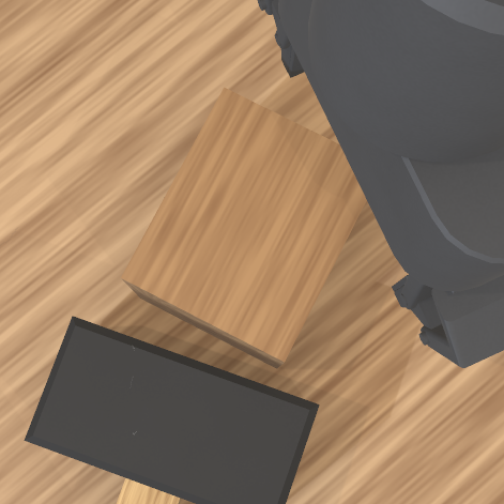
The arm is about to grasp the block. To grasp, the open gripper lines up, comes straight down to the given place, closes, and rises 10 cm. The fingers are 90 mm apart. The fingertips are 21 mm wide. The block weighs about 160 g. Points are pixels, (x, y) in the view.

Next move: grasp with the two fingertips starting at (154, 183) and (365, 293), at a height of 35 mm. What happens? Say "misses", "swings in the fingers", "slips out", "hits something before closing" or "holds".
holds
